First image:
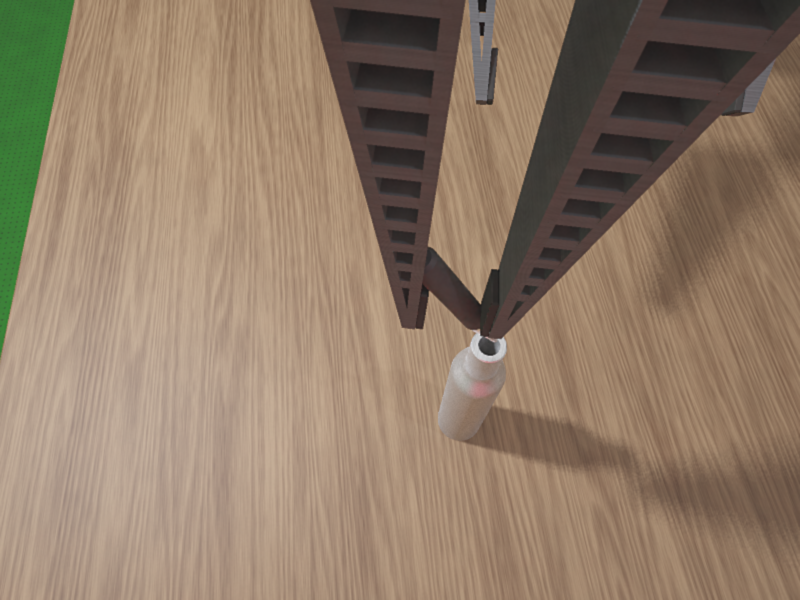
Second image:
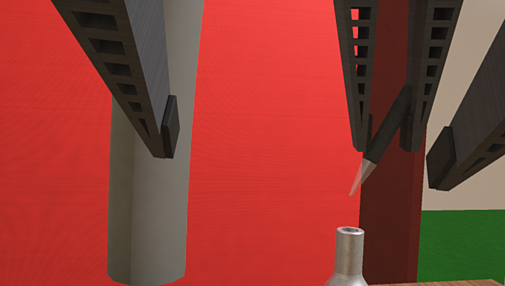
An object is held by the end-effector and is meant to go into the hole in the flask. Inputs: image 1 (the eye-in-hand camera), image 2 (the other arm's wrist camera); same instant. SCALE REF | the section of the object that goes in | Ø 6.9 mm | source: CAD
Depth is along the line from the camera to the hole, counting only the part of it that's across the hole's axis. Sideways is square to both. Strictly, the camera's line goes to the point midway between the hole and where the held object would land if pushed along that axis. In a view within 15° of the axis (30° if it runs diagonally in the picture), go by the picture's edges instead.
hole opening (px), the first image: [489, 345]
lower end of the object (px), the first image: [495, 340]
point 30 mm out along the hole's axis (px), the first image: [504, 307]
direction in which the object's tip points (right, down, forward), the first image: [0.45, 0.40, 0.80]
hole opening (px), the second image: [350, 229]
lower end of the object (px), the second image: [350, 196]
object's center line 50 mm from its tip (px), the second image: [405, 98]
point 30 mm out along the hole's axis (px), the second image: [353, 162]
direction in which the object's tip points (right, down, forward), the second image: [-0.49, 0.87, 0.03]
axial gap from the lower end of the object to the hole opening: 14.4 mm
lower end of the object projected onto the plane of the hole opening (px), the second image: [348, 227]
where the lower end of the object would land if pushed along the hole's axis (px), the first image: [488, 356]

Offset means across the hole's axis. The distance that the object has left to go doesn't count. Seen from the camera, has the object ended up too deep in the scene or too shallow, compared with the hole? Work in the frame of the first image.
Too shallow

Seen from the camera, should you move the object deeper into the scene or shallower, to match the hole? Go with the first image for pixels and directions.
Deeper

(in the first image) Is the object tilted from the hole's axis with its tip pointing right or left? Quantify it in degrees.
right, 25°

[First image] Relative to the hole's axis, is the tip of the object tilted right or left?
right

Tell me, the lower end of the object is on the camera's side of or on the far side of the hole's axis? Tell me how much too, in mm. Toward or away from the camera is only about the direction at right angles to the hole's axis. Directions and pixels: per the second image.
far side, 3.9 mm

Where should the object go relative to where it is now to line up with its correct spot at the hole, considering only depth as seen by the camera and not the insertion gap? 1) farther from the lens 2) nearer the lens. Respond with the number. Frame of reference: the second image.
2

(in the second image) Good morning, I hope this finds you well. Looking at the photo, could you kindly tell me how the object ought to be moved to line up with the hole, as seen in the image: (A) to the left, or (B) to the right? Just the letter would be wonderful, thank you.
B

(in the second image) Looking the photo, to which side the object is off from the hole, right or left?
Left
